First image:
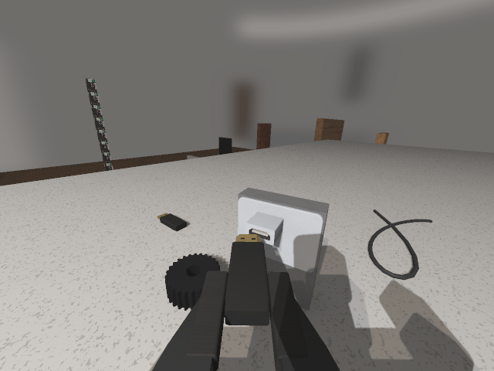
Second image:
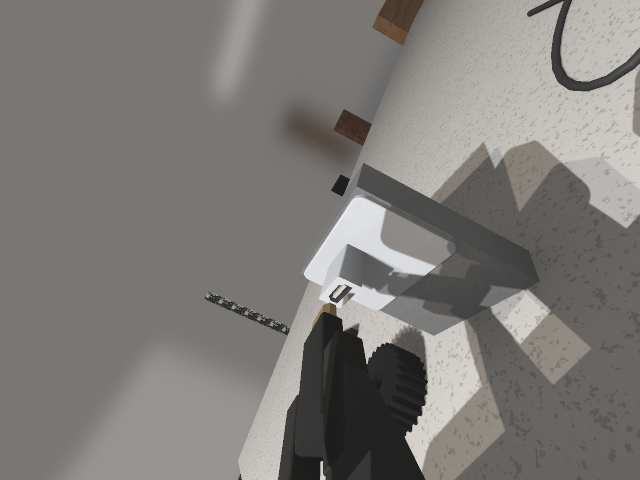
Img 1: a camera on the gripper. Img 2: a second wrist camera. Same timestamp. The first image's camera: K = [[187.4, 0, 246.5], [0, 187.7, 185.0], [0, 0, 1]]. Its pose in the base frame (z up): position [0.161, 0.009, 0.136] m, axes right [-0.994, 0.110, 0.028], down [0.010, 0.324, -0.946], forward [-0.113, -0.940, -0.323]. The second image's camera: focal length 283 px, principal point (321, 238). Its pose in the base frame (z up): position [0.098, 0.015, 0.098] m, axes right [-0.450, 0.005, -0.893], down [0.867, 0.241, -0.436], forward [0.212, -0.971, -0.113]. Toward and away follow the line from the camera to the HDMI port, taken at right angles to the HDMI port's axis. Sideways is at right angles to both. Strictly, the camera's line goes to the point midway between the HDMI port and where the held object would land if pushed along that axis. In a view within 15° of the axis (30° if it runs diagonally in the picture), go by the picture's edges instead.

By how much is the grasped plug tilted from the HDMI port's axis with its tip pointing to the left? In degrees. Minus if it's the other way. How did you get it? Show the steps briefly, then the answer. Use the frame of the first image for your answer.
Tip at (248, 237)
30 mm back along its center line: (247, 279)
If it were straight, that would be at (217, 270)
The difference has a component of 28.4 px to the right
At about 2.32 px/mm, that's 28.4 / 2.32 = 12.2 mm
Its rear end leans asin(12.2 / 30) = 24° that way, so its tip points to the left
Final answer: +24

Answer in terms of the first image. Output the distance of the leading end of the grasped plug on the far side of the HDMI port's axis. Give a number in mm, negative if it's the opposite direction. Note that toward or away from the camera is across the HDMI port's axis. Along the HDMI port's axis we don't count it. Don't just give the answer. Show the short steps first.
The first image: tip at (248, 237), HDMI port at (259, 233)
The second image: tip at (322, 316), HDMI port at (339, 293)
Let g be the gap along the axis, d the offset away from the first image's camera, and s the offset to the right in the first image
s ≈ -3.8 mm
In the first image it looks 5.8 mm out along the axis: 0.63 g + 0.78 d + 0.02 s = 5.8
In the second image it looks -3.9 mm across the axis (right is positive): 0.66 d + 0.75 s = -3.9
Solving: g = 11.3 mm, d = -1.6 mm
Final answer: -1.6
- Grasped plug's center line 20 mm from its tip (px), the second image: (322, 354)
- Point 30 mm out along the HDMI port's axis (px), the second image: (321, 365)
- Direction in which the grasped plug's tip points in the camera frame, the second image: [0.01, -0.36, 0.93]
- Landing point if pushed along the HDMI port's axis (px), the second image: (329, 292)
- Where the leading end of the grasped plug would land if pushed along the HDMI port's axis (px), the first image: (256, 228)

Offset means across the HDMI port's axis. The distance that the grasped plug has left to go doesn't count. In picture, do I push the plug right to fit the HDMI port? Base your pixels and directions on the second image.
Yes

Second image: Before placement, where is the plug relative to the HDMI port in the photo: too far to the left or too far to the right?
It's too far to the left.

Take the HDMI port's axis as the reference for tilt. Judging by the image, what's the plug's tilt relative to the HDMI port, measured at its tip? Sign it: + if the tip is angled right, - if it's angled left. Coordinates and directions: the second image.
-10°

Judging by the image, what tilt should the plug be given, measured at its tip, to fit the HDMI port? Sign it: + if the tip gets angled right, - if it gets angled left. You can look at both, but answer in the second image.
10°
